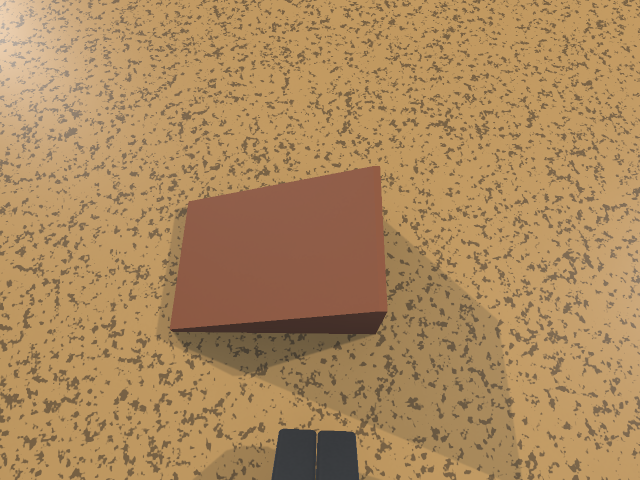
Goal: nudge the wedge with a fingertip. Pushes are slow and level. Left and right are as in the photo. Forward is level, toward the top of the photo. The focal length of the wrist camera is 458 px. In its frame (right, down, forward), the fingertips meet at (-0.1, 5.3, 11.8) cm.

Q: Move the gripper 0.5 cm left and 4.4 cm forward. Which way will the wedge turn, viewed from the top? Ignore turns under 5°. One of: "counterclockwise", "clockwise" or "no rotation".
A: no rotation
